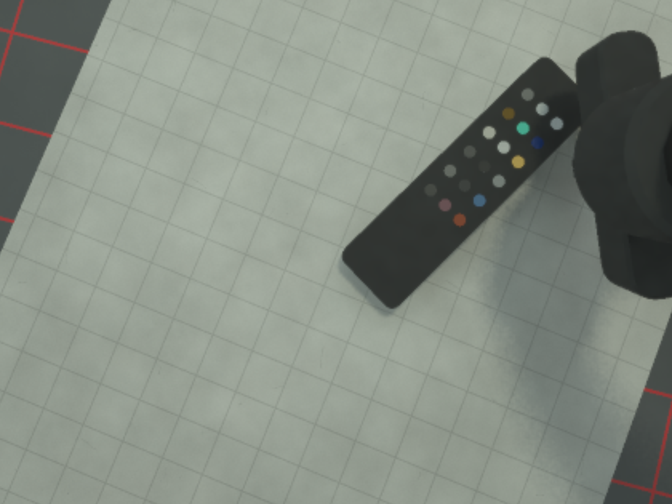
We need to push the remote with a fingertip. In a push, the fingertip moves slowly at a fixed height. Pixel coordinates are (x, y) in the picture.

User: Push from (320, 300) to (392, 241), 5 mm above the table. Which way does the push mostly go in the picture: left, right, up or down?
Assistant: right

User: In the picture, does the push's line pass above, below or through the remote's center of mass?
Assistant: Through it

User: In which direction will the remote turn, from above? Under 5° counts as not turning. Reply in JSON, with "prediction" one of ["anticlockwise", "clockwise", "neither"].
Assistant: {"prediction": "neither"}
